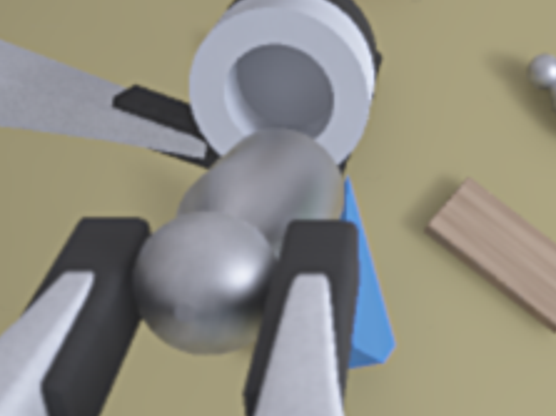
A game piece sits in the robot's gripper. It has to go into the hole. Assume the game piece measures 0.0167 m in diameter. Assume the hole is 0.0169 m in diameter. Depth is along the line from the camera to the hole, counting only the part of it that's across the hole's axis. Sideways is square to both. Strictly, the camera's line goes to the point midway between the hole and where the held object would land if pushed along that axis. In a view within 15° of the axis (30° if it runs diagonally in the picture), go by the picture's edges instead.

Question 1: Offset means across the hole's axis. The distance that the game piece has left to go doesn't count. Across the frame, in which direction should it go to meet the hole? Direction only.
left

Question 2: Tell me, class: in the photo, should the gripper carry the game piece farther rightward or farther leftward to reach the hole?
It should carry it farther leftward.

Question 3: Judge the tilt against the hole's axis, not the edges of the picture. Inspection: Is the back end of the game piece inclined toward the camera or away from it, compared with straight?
The back end is inclined 4° toward the camera.

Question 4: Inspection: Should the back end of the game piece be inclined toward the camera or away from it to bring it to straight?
The back end should be inclined 4° away from the camera.

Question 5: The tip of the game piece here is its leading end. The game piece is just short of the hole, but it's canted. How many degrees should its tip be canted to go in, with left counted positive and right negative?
+7°

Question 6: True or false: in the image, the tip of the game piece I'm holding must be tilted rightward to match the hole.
False

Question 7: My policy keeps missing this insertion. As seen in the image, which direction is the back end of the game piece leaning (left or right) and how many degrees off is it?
Left, 7 degrees

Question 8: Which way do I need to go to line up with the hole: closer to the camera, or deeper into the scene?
Closer to the camera.
